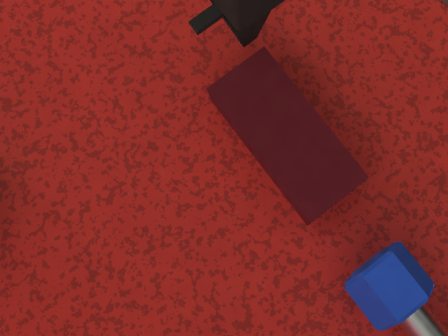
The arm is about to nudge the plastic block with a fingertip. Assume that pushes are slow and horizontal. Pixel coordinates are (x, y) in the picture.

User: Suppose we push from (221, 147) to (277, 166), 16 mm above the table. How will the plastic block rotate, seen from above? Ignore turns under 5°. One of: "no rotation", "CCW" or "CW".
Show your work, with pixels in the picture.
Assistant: In the picture, it goes mostly right.
The center of mass is at (285, 136).
The push's line passes below the center of mass.
Pushing right, below the center of mass, turns it counterclockwise.
Answer: CCW
